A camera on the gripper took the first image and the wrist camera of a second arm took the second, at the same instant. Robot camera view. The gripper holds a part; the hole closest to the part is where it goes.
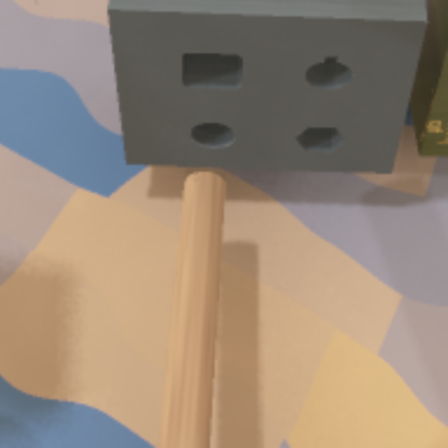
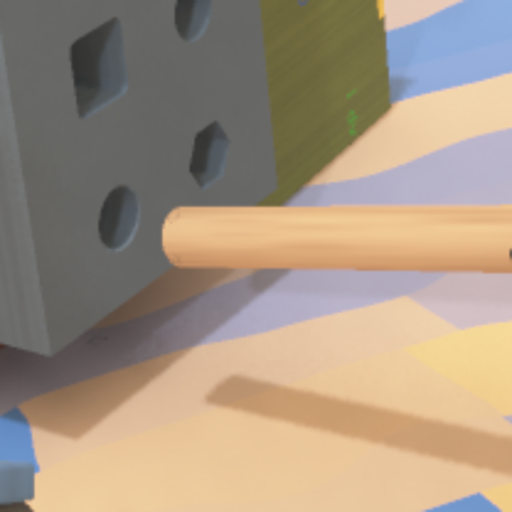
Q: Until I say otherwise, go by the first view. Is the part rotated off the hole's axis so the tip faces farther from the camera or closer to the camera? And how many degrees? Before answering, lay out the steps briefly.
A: If it were straight, the part would be seen about 61° from end-on
It's seen about 50° from end-on
Its rear end leans 61 - 50 = 11° closer to the camera, so its tip points farther from the camera
Answer: 11 deg farther

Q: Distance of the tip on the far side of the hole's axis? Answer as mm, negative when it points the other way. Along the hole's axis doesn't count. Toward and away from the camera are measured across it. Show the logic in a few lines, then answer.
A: The first view: tip at (205, 185), hole at (212, 135)
The second view: tip at (181, 236), hole at (119, 218)
Let g be the gap along the axis, d the offset away from the first view's camera, and s the offset to the right in the first view
s ≈ -0.6 mm
In the first view it looks 6.7 mm out along the axis: 0.85 g + 0.52 d = 6.7
In the second view it looks 0.5 mm across the axis (down is positive): 0.87 d - 0.49 s = 0.5
Solving: g = 7.7 mm, d = 0.2 mm
Answer: 0.2

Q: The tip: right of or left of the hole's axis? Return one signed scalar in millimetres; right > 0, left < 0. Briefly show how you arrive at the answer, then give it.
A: Tip at (205, 185), hole at (212, 135)
Gap along the axis ≈ 7.7 mm
Pushed straight in, it lands at (208, 136)
Its miss has a component of 3.9 px left
Scale that way ≈ 7.01 px/mm
Offset = 3.9 / 7.01 = 0.6 mm
Answer: -0.6
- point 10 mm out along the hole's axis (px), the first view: (208, 199)
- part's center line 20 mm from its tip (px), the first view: (194, 316)
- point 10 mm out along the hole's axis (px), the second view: (204, 236)
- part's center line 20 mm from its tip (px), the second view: (359, 238)
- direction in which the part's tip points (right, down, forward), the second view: [-0.68, -0.03, 0.73]
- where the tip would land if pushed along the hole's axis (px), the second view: (116, 223)
